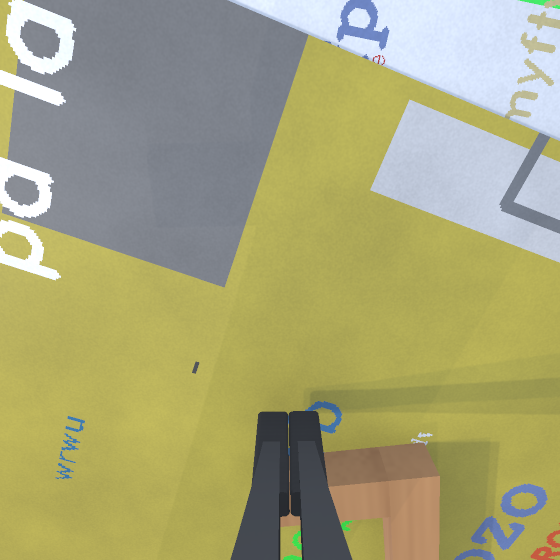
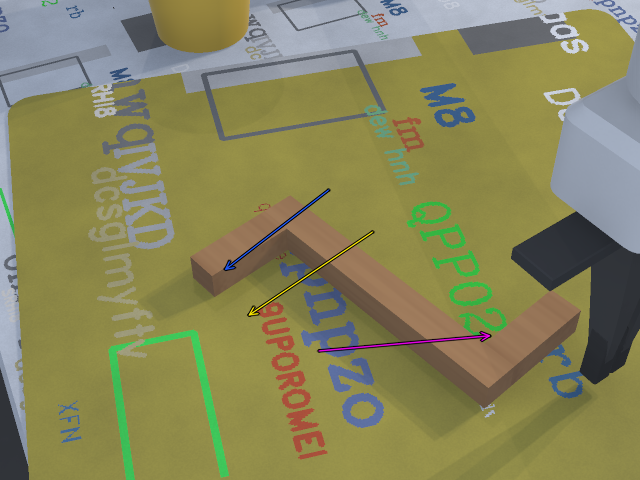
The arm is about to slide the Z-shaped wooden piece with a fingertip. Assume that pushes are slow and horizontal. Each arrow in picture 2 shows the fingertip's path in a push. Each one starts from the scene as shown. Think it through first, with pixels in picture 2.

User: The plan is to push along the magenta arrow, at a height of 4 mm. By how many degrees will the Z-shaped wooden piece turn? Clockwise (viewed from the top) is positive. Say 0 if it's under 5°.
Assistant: Center of mass: (379, 293)
Path: (318, 350) to (489, 335)
Looking along the push, its line passes 27 mm right of the center of mass.
Pushing on the right turns it counterclockwise.
Answer: -20

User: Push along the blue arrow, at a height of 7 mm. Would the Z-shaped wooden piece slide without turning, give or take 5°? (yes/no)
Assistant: Center of mass: (379, 293)
Path: (328, 190) to (225, 269)
Looking along the push, its line passes 63 mm right of the center of mass.
Pushing on the right turns it counterclockwise.
Answer: no
